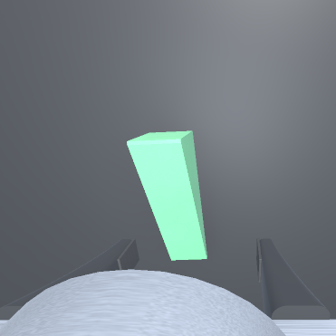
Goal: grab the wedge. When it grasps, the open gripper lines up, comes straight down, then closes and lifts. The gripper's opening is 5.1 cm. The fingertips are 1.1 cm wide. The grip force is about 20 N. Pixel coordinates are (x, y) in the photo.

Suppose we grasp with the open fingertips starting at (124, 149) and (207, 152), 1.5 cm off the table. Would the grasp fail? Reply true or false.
false
